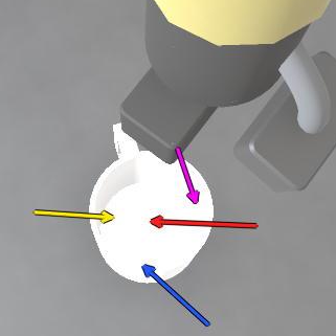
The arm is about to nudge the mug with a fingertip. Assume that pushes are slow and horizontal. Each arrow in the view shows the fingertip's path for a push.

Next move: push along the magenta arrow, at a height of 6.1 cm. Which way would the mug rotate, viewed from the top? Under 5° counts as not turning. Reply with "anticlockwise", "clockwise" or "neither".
clockwise
